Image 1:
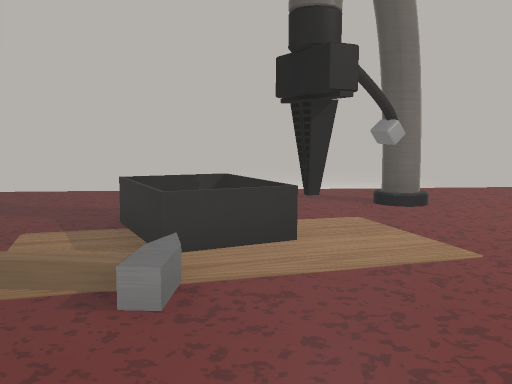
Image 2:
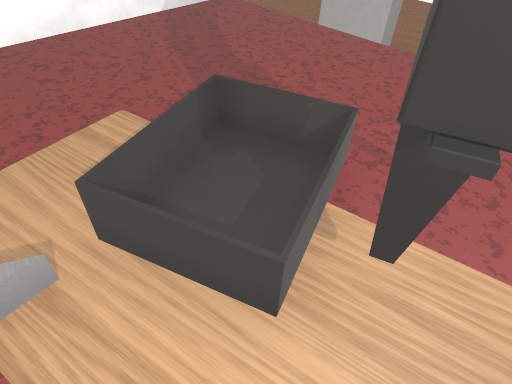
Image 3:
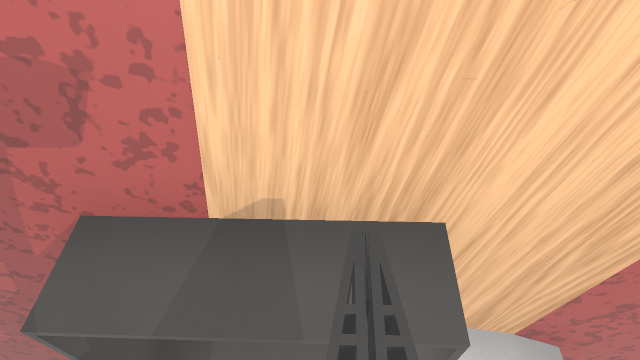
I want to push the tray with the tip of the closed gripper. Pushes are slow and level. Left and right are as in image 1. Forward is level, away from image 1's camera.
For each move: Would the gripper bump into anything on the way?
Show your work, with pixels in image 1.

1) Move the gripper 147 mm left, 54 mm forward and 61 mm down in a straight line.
Path of the gripper's tip: (311, 194) to (193, 235)
Height above the table: 41 mm to -20 mm
After 60 mm, a finger hits the tray at (255, 178).
Answer: Yes
